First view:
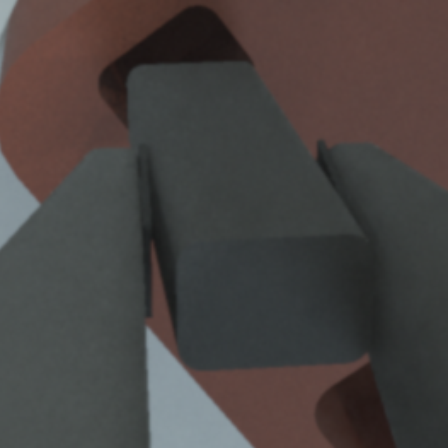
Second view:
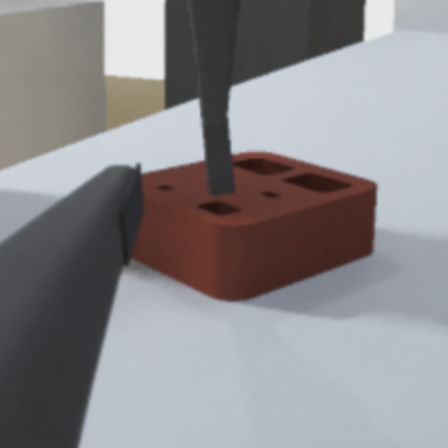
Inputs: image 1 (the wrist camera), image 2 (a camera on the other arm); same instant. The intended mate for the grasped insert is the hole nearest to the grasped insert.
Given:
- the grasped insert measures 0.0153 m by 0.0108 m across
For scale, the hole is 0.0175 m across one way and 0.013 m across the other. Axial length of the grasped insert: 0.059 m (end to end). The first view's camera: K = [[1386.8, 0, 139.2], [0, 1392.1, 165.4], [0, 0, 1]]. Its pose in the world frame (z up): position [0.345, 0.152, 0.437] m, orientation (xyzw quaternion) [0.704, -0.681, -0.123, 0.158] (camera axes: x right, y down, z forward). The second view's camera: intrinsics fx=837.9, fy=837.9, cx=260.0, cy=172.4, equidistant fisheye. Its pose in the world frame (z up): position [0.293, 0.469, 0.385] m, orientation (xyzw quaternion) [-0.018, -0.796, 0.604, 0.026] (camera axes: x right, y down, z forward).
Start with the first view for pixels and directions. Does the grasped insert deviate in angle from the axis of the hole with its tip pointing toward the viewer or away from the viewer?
away

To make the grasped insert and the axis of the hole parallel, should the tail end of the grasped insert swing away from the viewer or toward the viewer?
away

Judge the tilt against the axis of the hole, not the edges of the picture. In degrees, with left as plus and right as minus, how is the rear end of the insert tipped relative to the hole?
-3°

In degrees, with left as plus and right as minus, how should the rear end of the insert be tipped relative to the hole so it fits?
+3°

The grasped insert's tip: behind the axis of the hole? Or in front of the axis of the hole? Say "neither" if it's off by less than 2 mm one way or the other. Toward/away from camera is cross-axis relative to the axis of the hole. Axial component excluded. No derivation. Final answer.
neither

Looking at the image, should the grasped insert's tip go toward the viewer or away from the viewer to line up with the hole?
toward

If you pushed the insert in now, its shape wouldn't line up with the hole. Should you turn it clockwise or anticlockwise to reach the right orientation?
Turn it anticlockwise.

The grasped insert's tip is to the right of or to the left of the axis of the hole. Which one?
right

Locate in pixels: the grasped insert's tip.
(192, 108)

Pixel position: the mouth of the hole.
(176, 78)

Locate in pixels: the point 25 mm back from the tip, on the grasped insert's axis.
(220, 172)

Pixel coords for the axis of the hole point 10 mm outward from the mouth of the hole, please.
(181, 107)

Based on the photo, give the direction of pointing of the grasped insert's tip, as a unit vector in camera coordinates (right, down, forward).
[-0.07, -0.30, 0.95]

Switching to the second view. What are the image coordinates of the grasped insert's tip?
(221, 190)

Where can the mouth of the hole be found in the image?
(218, 208)

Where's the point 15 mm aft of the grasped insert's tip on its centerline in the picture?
(218, 154)

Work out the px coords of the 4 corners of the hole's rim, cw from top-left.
(193, 206), (217, 200), (244, 210), (220, 216)

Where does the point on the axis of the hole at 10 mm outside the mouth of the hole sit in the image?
(218, 184)

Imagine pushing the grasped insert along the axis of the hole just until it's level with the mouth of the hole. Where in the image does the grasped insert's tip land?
(221, 206)

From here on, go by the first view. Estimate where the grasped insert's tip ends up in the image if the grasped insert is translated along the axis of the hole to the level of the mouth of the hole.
(188, 87)
